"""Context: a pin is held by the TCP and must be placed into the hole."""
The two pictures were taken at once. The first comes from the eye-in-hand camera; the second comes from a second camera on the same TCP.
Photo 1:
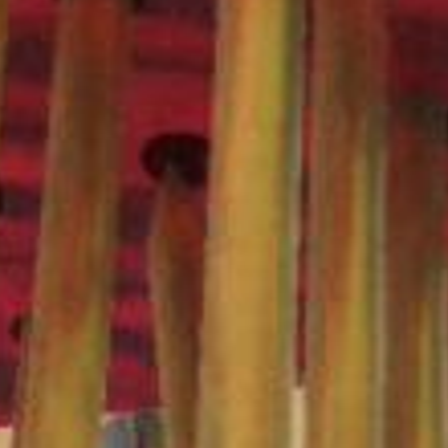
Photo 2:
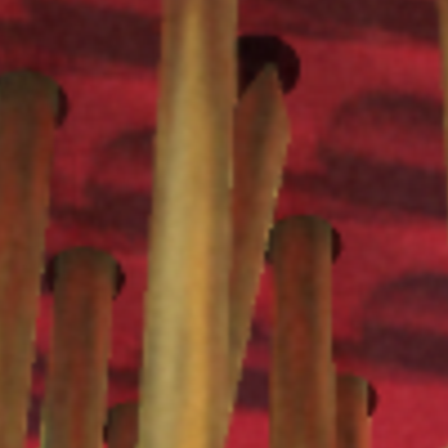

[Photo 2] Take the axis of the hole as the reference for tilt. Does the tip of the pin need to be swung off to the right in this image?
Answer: No.
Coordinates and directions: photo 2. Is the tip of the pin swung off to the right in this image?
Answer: Yes.
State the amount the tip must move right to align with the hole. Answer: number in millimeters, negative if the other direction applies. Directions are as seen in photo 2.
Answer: -0.8
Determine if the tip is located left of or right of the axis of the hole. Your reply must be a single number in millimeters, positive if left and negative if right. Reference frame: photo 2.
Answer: -0.8
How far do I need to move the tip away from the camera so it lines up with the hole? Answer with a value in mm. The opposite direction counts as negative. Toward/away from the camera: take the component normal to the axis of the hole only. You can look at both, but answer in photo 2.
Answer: 0.3
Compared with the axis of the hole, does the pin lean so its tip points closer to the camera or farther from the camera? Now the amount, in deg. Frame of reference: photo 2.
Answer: 0°
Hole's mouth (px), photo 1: (184, 161)
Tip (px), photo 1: (170, 167)
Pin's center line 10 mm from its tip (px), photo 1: (184, 298)
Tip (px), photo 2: (270, 66)
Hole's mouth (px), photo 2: (257, 68)
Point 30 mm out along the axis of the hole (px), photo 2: (250, 419)
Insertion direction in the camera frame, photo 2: [0.01, -0.76, 0.65]
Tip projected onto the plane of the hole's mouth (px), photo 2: (270, 64)
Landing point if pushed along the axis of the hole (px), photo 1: (170, 164)
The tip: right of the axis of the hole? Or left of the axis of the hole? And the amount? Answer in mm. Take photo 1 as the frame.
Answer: 0.8 mm left
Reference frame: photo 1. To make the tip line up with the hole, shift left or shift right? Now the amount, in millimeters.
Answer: 0.8 mm right
